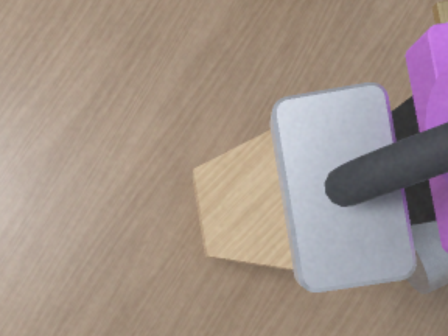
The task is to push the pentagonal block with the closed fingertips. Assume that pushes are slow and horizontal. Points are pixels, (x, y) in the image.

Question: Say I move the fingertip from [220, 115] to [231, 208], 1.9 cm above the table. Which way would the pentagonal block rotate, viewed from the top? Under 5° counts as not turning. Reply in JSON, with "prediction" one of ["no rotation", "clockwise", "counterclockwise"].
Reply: {"prediction": "counterclockwise"}
